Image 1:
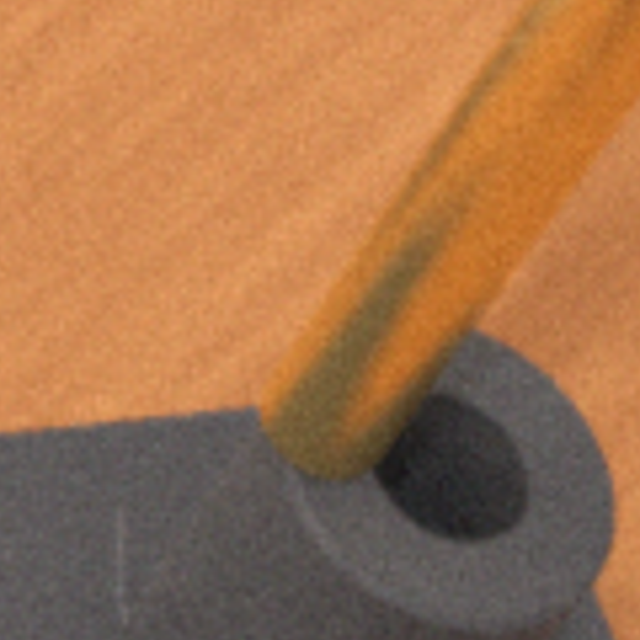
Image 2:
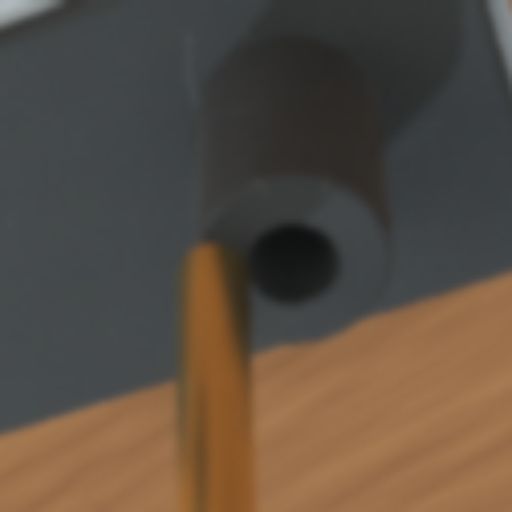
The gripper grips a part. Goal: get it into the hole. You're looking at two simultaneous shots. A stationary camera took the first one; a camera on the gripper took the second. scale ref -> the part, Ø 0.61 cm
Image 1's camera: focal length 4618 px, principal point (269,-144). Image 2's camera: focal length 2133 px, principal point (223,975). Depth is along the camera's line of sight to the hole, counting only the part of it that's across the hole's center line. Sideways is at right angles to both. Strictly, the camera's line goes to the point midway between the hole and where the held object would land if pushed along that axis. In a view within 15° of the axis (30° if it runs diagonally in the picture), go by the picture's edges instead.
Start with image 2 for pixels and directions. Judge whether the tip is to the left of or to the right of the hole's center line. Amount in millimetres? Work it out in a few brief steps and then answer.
Tip at (213,275), hole at (293,265)
Gap along the axis ≈ 1.1 mm
Pushed straight in, it lands at (213,266)
Its miss has a component of 79.6 px to the left
Scale that way ≈ 11.99 px/mm
Offset = 79.6 / 11.99 = 6.6 mm
Answer: 6.6 mm left
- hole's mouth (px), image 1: (451,464)
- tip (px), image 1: (323,420)
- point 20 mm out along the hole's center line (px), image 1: (635,215)
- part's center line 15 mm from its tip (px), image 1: (455,232)
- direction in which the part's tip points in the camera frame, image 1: [-0.36, 0.62, 0.70]
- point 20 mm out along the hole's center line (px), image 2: (300,422)
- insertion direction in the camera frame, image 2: [-0.01, -0.81, 0.59]
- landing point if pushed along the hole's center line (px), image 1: (314,434)
